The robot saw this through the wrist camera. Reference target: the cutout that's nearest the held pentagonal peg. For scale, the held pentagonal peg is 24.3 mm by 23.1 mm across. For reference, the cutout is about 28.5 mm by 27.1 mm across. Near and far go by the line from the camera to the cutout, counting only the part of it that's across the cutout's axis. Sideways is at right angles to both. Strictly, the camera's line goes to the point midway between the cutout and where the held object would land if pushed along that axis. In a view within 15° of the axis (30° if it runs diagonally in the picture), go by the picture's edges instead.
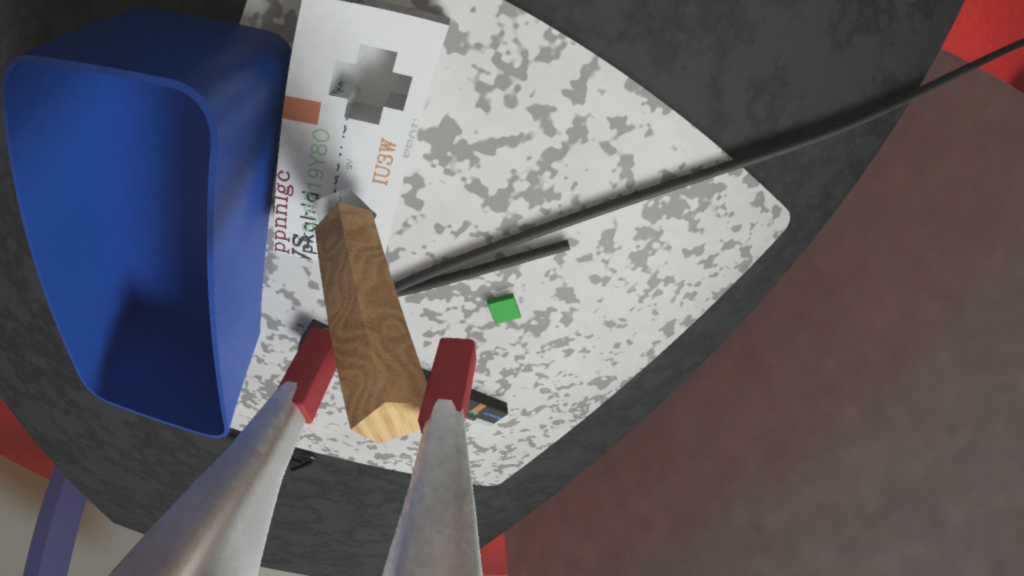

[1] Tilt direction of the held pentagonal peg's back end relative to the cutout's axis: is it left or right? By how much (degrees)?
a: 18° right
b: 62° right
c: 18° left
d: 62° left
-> a
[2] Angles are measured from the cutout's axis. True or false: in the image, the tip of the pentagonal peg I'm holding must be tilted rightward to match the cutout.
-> True
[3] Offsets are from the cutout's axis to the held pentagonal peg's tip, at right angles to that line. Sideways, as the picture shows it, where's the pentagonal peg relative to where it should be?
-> Too far right
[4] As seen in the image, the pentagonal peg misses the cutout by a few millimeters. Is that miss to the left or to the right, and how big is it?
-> To the right, 2.0 mm
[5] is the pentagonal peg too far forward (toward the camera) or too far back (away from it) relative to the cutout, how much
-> too far forward, 4.2 mm
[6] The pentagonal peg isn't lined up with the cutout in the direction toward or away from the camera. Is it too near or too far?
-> Too near
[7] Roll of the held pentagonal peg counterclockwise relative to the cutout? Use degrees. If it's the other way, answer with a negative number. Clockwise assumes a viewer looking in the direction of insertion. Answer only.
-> 21
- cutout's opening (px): [343, 217]
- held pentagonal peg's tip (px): [345, 226]
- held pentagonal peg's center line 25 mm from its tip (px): [354, 268]
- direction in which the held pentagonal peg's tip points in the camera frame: [-0.39, -0.70, 0.59]
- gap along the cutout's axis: 12.2 mm
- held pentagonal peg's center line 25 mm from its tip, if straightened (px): [332, 265]
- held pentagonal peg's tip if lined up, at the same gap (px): [338, 233]
